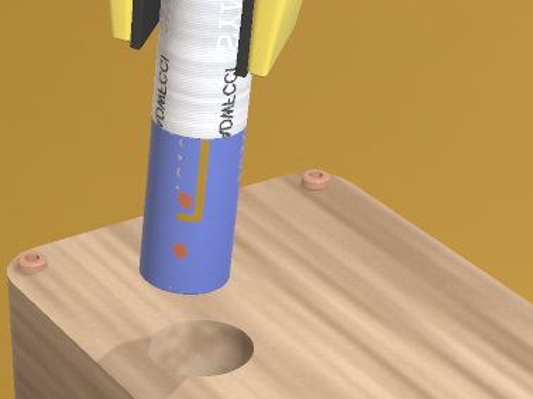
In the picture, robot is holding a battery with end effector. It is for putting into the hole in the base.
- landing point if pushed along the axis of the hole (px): (184,332)
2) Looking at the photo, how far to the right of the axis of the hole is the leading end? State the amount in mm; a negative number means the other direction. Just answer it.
-2.5
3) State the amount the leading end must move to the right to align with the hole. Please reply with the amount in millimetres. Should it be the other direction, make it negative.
+2.5
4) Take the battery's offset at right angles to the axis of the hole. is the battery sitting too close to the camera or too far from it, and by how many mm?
too far from the camera, 4.6 mm
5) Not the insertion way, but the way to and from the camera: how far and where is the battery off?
4.6 mm too far from the camera
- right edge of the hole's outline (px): (253,347)
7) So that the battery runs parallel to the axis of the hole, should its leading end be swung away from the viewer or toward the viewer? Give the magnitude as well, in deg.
0°
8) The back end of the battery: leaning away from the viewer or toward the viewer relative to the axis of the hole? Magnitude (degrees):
0°
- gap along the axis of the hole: 10.9 mm
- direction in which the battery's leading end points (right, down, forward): [-0.08, 0.85, 0.53]
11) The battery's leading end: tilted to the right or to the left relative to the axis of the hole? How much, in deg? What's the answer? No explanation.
left, 5°
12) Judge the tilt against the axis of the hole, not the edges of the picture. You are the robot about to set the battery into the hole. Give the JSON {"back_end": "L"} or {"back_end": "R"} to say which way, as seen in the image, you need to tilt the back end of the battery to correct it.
{"back_end": "L"}
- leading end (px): (184,273)
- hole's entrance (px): (200,347)
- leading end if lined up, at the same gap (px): (200,288)
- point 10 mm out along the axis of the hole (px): (200,293)
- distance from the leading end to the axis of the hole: 5.2 mm
